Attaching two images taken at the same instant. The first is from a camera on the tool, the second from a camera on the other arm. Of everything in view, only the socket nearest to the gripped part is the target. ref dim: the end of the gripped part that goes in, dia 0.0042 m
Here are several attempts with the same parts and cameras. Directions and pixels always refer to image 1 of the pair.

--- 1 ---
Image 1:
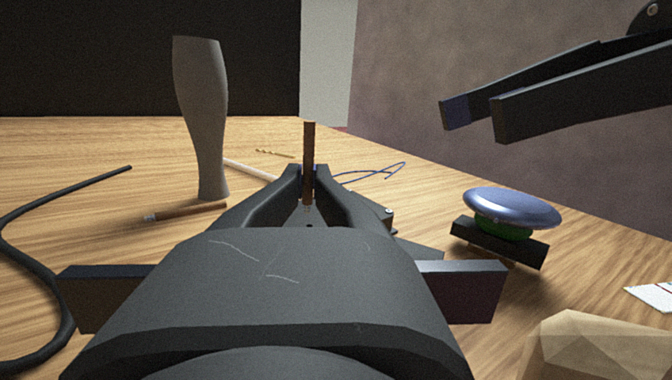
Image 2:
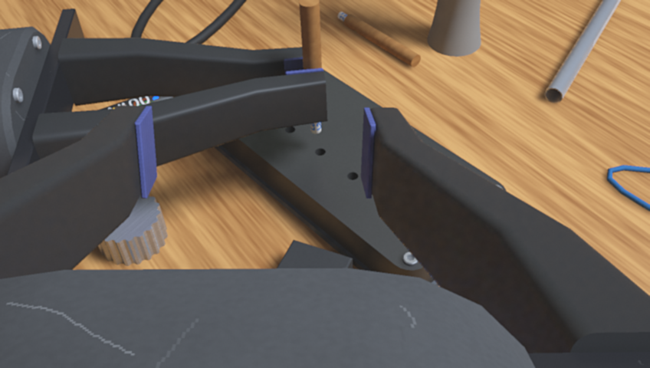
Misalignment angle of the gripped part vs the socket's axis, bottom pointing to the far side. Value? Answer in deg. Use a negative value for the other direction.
0
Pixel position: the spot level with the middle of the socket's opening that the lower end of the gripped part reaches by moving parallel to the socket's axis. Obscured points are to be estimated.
(306, 226)

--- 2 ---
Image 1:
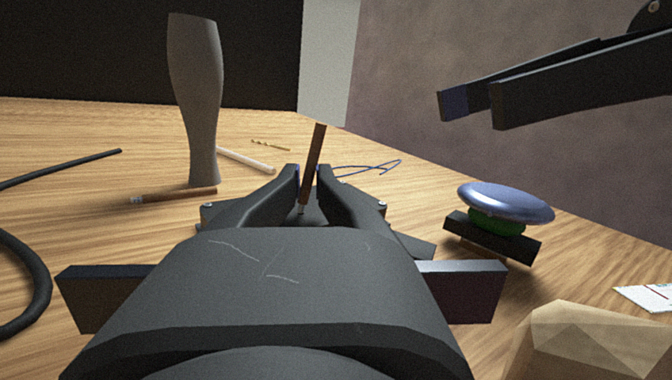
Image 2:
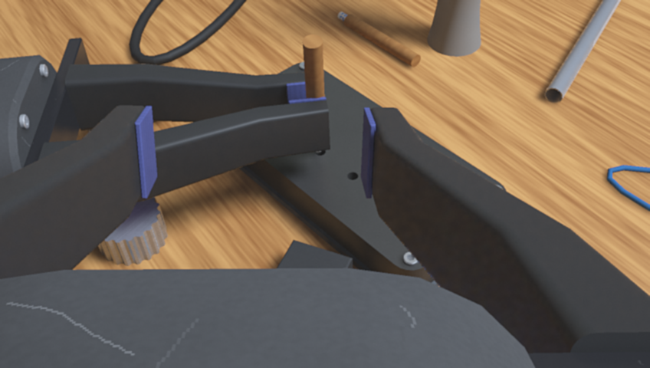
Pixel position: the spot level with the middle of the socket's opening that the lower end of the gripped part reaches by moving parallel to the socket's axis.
(299, 213)
